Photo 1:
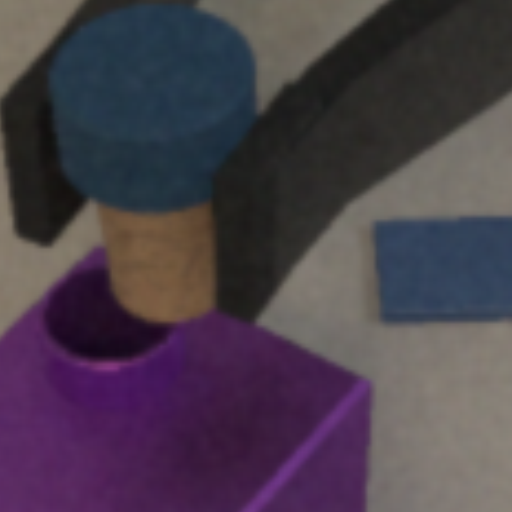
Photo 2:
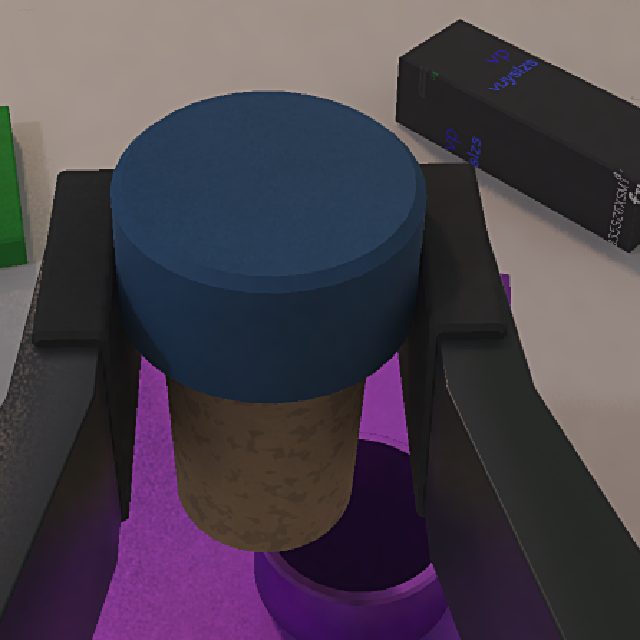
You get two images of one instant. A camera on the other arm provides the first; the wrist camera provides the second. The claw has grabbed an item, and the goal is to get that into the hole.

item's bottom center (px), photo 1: (172, 276)
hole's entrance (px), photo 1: (109, 312)
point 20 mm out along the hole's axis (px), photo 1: (100, 220)
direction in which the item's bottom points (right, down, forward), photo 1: [0.09, 0.61, 0.79]
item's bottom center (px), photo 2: (264, 478)
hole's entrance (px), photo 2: (356, 511)
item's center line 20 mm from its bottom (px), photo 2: (266, 345)
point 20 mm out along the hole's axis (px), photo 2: (361, 392)
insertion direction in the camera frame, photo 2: [0.01, 0.80, 0.60]
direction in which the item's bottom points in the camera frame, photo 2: [-0.01, 0.82, 0.57]
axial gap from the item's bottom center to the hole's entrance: 9.9 mm
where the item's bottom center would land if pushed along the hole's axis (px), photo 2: (265, 535)
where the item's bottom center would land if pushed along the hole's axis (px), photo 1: (175, 321)

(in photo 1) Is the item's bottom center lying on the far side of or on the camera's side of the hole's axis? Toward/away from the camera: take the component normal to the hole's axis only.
camera's side

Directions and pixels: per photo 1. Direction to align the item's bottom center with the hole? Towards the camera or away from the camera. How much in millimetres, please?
3.1 mm away

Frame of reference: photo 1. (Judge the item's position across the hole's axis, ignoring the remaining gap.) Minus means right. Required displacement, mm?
10.3 mm
